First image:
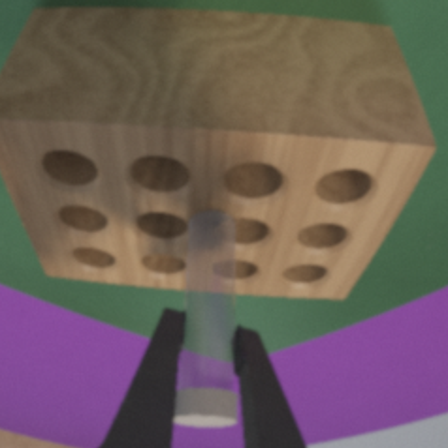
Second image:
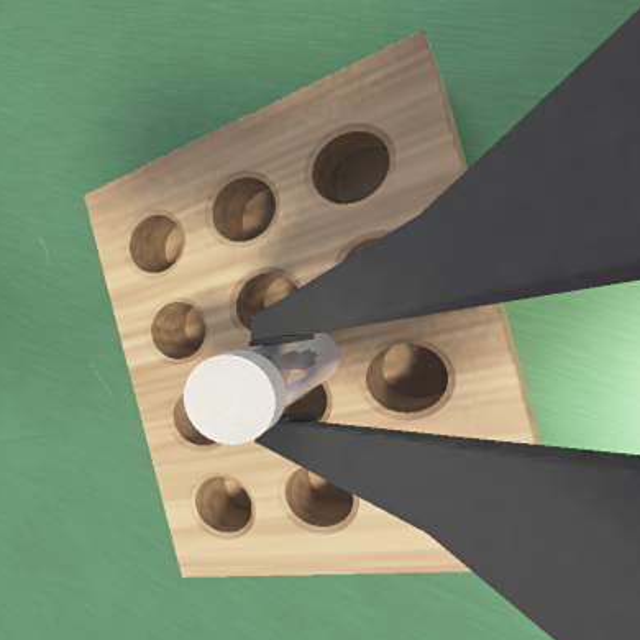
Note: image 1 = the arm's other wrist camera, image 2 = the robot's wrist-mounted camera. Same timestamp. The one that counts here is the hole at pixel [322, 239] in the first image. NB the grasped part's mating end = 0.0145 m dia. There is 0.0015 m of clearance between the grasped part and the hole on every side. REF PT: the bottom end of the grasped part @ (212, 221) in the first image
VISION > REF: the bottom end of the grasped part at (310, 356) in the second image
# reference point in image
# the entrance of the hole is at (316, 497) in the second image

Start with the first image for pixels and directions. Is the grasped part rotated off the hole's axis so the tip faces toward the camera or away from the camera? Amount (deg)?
0.8° toward

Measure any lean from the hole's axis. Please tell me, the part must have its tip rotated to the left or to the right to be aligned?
To the right.

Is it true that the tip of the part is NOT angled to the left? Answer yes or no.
no

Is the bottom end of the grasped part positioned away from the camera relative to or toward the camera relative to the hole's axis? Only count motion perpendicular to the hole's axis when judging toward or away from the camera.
Toward

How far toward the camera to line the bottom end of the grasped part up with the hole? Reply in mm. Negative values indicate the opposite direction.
-14.0
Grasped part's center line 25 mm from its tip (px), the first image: (210, 291)
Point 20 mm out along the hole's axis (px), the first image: (326, 293)
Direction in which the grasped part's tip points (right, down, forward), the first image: [0.11, -0.78, 0.62]
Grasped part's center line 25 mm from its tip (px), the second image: (284, 370)
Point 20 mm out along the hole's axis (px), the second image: (297, 518)
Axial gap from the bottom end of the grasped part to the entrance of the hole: 0.4 mm
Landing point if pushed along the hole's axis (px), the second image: (311, 356)
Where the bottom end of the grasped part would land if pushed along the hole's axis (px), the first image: (212, 220)

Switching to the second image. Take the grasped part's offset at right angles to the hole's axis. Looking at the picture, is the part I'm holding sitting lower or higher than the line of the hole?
higher
